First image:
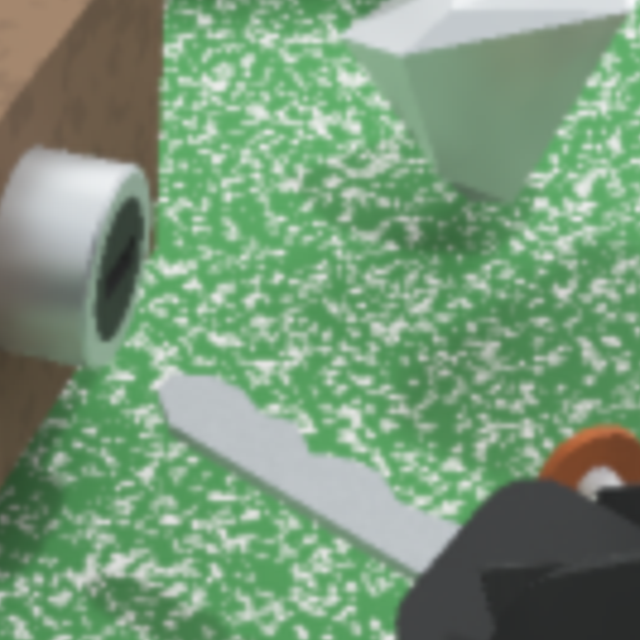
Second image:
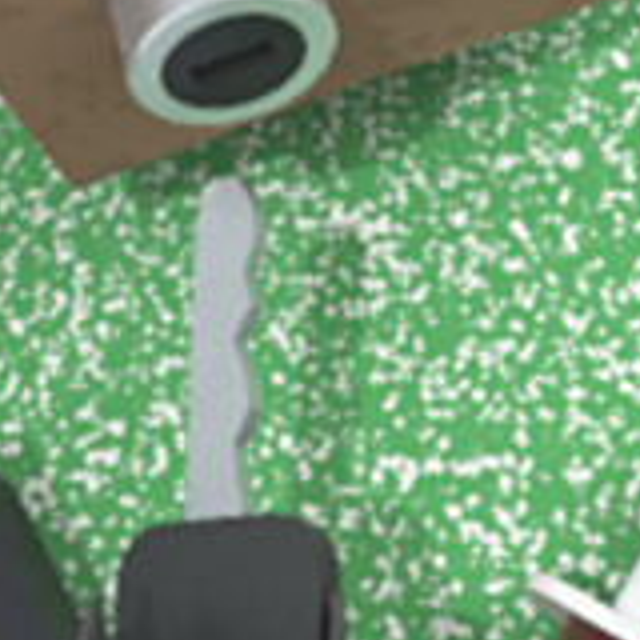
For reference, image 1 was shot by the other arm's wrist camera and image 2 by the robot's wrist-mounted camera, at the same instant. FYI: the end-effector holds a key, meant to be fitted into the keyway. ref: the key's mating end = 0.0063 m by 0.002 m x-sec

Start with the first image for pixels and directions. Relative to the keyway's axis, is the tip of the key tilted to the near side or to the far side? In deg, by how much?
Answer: 10.6 degrees to the far side
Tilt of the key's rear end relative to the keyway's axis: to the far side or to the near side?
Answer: near side
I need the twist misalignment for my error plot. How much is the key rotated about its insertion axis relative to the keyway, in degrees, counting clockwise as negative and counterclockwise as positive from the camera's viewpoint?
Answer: 21.1°
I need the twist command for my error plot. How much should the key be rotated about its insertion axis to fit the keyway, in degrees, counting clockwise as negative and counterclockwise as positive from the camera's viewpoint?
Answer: -21.1°
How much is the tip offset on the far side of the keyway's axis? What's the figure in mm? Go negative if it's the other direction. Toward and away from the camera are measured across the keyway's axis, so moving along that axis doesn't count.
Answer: 1
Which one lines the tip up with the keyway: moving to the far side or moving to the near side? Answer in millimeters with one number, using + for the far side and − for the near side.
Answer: -1
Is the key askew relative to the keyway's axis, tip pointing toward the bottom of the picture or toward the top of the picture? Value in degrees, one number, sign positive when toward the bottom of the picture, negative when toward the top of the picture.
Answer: -17.0
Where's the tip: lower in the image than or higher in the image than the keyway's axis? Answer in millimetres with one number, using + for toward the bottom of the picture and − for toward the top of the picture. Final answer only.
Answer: 9
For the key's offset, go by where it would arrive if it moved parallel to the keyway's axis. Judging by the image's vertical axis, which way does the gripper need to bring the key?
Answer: Up
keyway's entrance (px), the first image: (119, 269)
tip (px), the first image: (164, 387)
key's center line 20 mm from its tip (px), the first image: (357, 502)
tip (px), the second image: (234, 181)
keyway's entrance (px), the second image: (234, 62)
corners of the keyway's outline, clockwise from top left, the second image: (188, 69), (270, 38), (278, 56), (198, 86)
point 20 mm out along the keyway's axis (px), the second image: (293, 266)
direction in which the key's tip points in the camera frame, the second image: [0.00, -0.99, 0.12]
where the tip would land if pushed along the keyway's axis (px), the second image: (220, 129)
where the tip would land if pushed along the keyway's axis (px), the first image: (102, 374)
